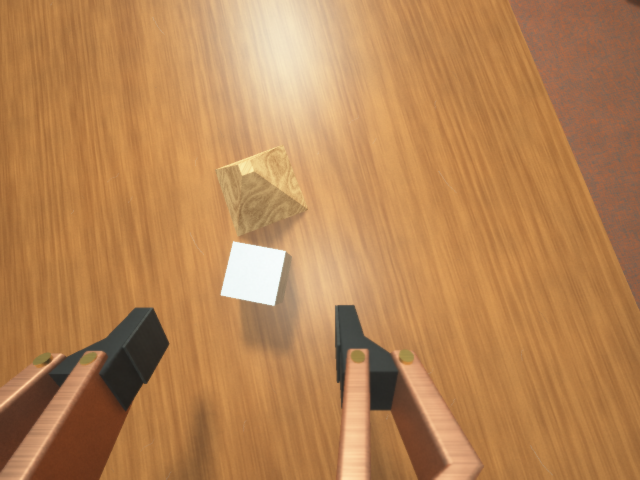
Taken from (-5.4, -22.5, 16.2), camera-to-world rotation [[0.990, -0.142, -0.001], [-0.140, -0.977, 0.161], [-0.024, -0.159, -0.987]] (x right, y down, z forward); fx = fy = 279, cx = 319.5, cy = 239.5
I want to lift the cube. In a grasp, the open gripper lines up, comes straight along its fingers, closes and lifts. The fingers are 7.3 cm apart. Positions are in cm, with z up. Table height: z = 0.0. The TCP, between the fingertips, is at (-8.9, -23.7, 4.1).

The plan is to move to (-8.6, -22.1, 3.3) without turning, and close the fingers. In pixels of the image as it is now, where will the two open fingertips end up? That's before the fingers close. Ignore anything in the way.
(176, 287) and (335, 285)

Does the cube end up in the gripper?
No.

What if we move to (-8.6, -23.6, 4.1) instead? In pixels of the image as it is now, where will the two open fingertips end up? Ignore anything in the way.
(169, 324) and (341, 322)

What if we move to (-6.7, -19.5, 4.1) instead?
(204, 223) and (368, 220)

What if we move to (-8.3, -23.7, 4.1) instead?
(175, 324) and (348, 322)
